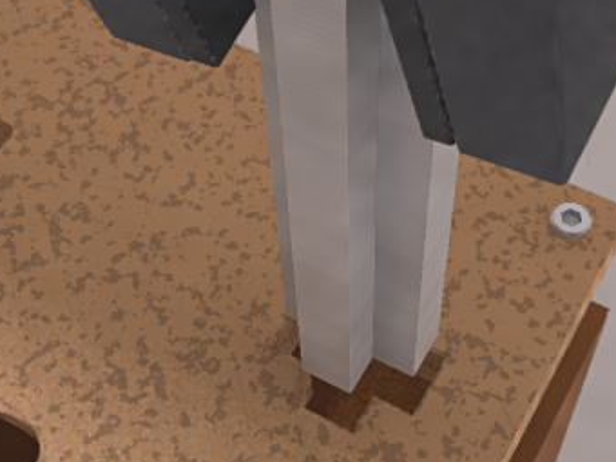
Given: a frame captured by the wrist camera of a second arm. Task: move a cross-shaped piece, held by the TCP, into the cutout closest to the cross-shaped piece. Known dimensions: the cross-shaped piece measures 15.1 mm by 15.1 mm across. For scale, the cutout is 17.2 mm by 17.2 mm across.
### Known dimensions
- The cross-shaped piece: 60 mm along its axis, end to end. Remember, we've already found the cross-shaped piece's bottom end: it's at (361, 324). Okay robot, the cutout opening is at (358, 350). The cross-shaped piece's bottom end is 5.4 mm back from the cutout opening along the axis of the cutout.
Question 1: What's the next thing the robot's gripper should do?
It's lined up and straight, so guide it straight in.
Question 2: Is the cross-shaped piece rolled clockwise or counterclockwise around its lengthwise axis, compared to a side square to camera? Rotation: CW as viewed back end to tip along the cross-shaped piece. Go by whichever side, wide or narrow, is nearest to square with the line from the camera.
Clockwise
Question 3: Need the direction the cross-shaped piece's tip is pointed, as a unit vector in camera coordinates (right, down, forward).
[0.01, 0.54, 0.84]
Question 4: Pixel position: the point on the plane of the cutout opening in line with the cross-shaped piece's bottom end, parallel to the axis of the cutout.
(361, 348)
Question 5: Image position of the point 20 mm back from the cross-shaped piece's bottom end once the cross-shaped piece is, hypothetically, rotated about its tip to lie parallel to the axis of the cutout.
(361, 217)
